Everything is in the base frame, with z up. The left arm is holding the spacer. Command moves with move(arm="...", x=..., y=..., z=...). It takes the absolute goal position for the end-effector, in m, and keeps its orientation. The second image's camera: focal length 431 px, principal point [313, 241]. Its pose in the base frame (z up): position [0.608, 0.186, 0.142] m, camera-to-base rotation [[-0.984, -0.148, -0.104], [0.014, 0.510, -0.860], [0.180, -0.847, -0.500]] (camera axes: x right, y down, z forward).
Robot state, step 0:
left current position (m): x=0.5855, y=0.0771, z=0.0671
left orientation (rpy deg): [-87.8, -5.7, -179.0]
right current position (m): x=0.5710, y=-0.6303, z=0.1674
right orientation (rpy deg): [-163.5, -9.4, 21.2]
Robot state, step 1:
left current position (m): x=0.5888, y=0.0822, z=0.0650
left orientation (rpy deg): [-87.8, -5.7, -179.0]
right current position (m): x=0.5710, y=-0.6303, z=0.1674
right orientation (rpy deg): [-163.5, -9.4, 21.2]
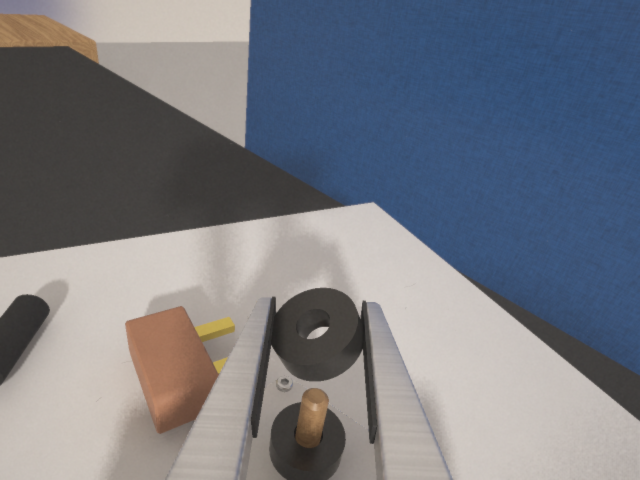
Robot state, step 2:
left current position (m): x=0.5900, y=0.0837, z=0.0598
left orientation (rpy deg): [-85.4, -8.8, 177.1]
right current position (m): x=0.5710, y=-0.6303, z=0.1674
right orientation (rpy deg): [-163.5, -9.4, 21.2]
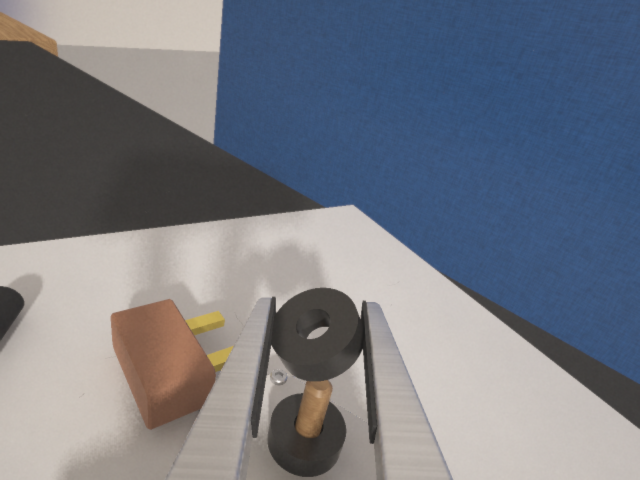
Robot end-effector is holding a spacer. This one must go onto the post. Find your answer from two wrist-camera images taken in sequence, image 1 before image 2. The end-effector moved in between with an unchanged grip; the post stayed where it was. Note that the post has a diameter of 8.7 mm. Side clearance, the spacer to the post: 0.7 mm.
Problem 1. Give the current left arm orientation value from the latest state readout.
[-85.4, -8.8, 177.1]
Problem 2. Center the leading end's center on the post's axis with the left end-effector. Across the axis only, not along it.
move(arm="left", x=0.5873, y=0.0842, z=0.0598)
